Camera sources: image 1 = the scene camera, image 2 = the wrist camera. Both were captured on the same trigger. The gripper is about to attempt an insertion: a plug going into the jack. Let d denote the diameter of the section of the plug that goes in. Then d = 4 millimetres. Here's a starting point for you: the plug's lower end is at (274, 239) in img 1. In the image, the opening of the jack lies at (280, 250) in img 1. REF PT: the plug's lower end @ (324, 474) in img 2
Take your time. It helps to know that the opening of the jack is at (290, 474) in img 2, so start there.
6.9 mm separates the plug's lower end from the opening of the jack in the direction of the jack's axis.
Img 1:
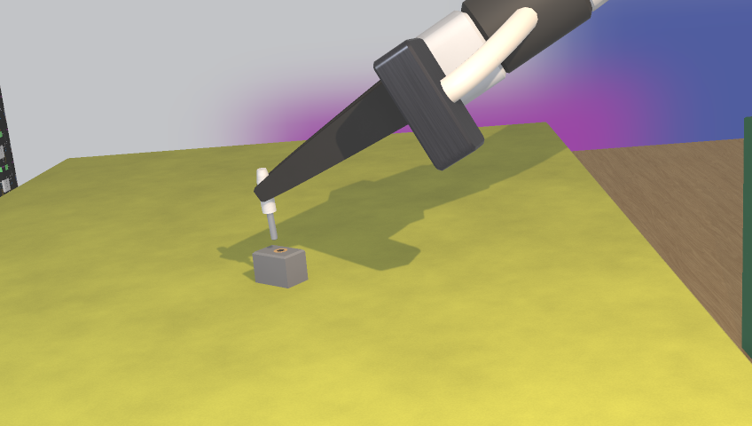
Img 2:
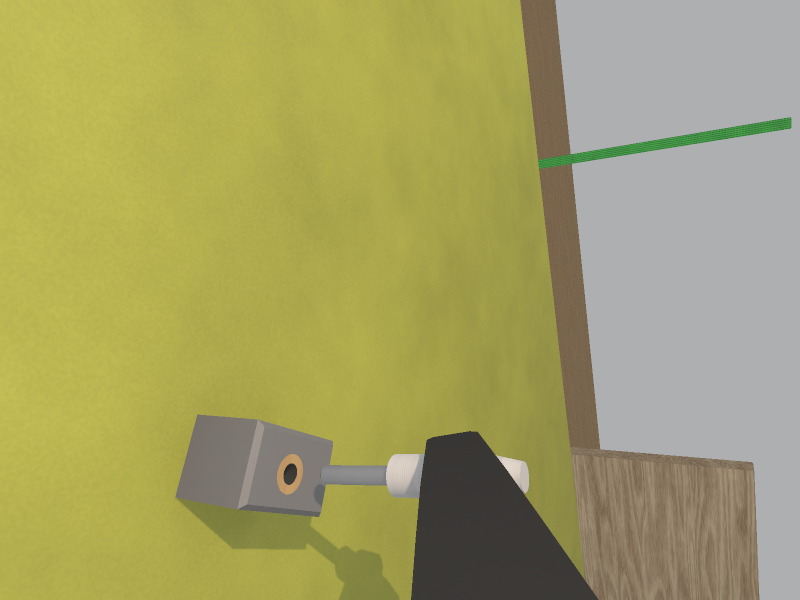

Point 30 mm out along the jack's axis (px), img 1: (275, 202)
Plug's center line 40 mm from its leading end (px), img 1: (262, 176)
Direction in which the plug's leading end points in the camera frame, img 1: [0.14, 0.94, 0.32]
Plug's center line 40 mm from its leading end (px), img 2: (500, 476)
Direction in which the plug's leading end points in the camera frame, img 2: [-0.88, 0.13, 0.46]
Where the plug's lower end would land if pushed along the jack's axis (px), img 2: (299, 471)
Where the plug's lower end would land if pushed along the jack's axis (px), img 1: (275, 250)
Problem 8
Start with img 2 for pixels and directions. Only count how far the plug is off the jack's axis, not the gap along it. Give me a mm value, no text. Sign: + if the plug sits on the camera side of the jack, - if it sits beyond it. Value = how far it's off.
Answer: -3.0
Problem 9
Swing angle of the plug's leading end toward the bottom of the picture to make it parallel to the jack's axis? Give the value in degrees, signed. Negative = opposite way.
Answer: -6
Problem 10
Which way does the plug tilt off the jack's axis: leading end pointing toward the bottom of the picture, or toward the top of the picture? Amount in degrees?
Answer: Down, 6°
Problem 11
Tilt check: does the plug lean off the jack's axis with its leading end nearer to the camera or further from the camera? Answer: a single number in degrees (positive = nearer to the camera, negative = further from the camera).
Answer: 0
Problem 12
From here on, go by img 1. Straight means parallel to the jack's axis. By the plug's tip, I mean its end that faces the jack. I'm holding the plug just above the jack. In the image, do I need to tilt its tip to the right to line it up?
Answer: No
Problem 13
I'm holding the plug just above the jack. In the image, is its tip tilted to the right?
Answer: Yes
